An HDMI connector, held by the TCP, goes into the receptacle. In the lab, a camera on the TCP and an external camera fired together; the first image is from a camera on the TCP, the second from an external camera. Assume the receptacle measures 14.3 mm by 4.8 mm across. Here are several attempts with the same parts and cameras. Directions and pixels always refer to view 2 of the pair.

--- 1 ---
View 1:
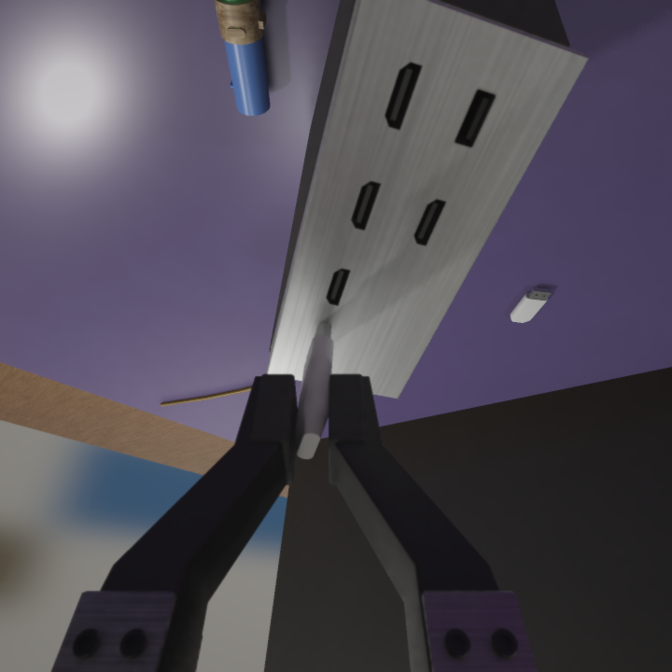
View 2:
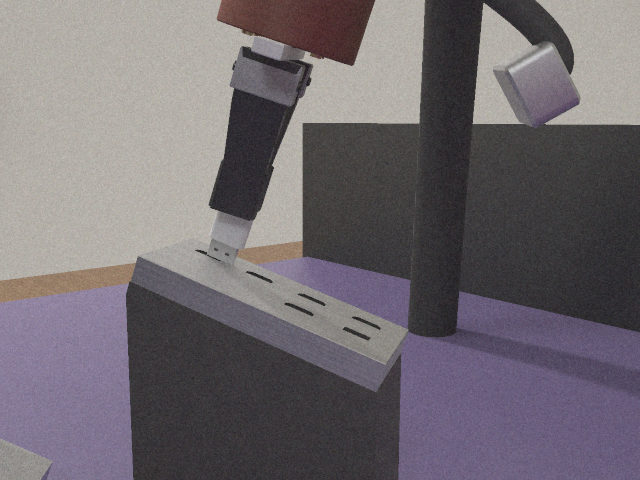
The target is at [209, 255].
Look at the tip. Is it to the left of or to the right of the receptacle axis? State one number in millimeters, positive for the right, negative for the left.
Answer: 6.0
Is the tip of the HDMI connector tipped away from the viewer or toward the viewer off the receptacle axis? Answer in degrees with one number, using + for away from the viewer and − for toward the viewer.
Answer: -2.5
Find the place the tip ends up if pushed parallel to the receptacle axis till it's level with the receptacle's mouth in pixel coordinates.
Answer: [220, 260]
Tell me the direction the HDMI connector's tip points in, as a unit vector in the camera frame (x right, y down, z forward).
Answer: [-0.33, 0.92, 0.20]

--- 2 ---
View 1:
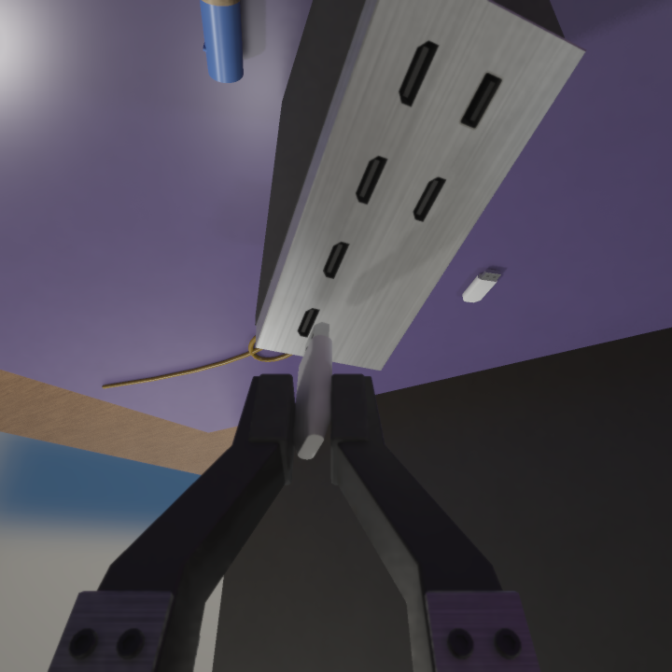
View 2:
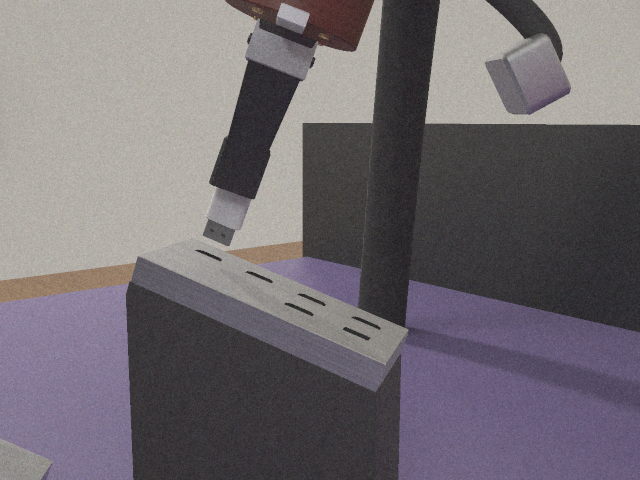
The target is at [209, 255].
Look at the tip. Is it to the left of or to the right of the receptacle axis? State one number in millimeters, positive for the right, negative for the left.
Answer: 1.4
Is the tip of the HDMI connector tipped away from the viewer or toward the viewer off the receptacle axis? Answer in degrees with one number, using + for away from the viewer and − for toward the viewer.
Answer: -5.7
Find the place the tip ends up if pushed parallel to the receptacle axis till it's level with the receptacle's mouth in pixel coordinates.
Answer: [211, 257]
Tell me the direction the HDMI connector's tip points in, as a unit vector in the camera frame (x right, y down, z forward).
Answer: [-0.35, 0.93, 0.15]

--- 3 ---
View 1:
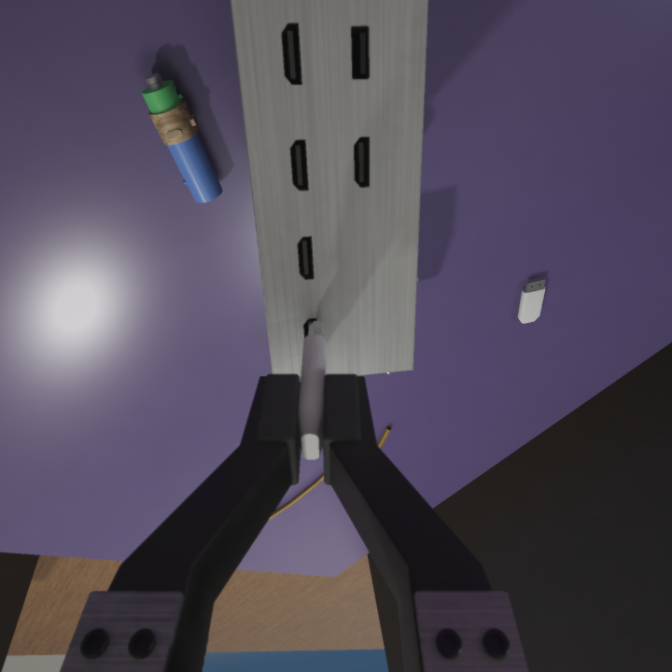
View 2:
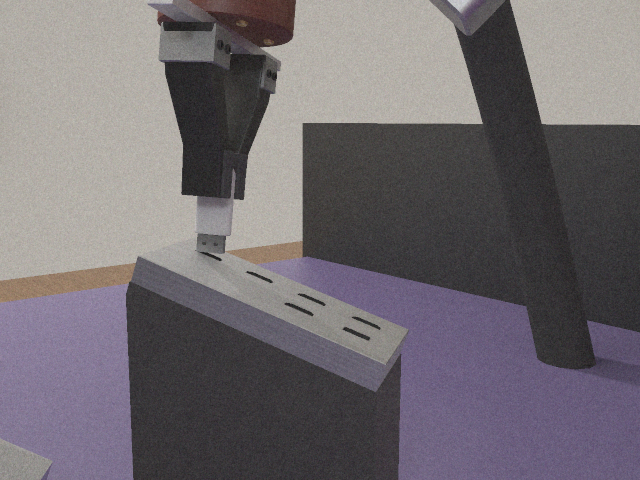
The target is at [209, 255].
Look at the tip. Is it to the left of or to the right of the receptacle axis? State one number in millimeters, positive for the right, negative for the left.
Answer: 0.5
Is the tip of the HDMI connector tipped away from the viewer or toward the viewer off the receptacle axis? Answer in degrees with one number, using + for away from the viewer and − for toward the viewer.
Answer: -13.9
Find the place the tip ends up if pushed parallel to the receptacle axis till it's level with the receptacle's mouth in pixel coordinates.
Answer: [210, 256]
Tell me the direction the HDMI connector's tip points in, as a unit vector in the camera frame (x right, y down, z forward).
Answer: [-0.08, 1.00, 0.04]

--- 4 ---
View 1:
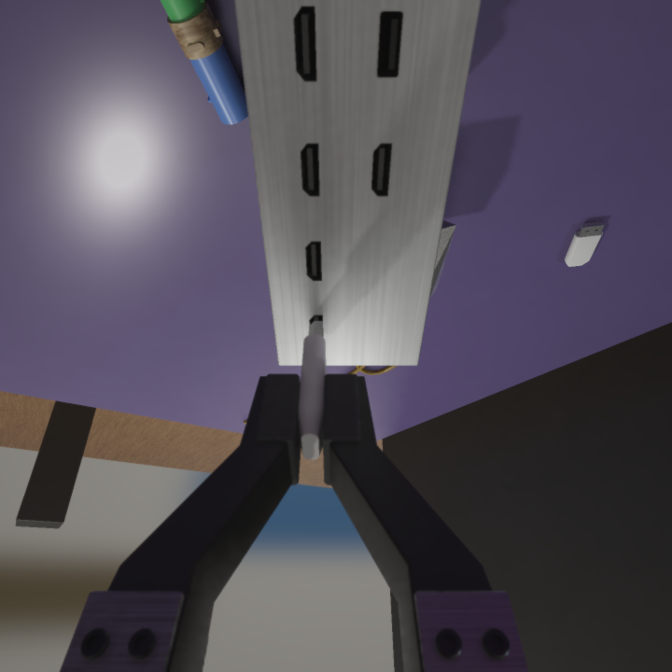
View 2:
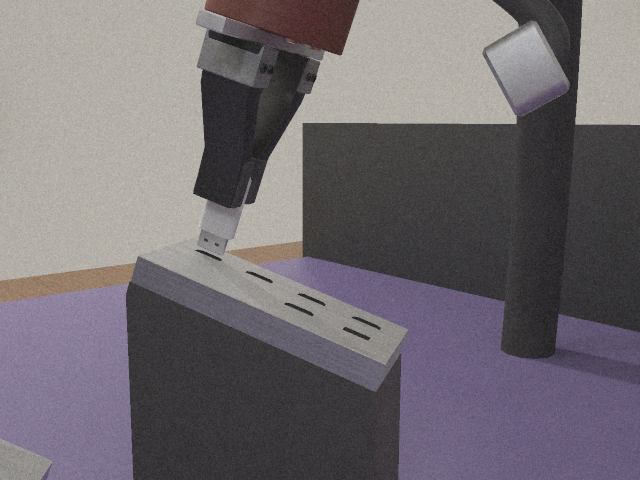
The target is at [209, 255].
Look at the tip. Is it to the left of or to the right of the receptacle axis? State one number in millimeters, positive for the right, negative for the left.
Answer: 0.0
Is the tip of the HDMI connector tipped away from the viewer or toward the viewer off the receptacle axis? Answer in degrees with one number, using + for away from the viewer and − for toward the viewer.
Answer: 0.0
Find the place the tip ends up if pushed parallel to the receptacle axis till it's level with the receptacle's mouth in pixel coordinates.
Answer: [209, 255]
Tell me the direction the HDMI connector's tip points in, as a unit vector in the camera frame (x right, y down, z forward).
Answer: [-0.31, 0.92, 0.25]

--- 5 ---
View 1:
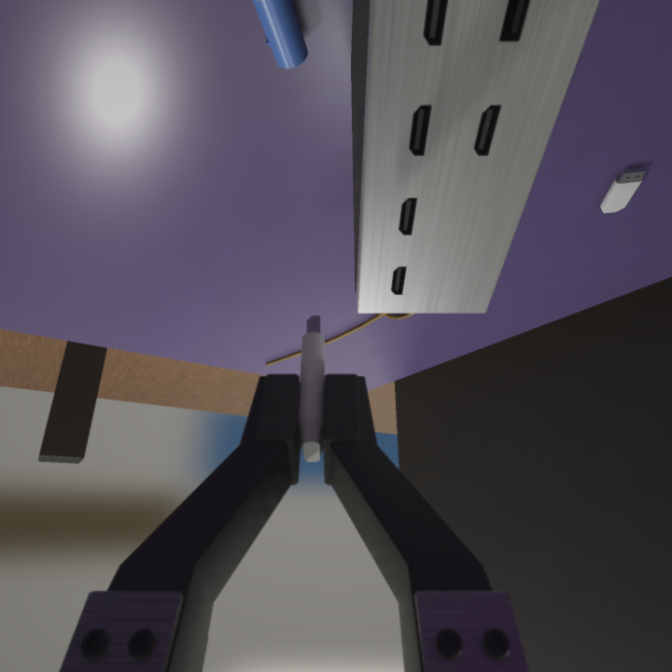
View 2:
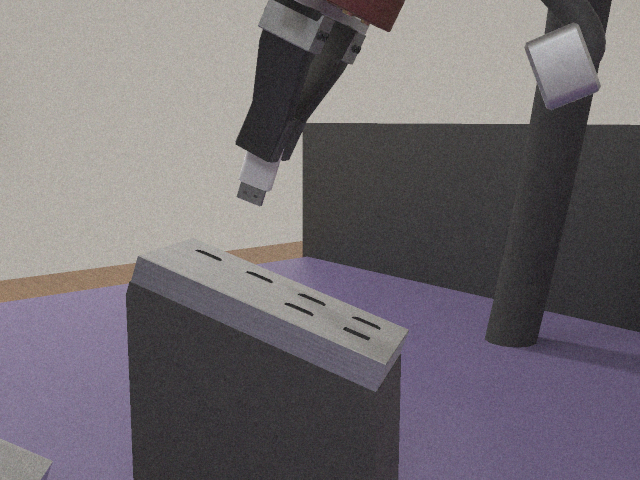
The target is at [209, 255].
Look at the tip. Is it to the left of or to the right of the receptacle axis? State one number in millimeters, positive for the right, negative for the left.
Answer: 11.6
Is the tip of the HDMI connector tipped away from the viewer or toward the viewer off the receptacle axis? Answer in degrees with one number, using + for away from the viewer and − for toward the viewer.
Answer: 0.9
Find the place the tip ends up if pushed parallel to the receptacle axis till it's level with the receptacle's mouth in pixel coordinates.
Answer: [236, 245]
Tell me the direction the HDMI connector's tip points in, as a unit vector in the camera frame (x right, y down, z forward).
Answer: [-0.31, 0.92, 0.26]
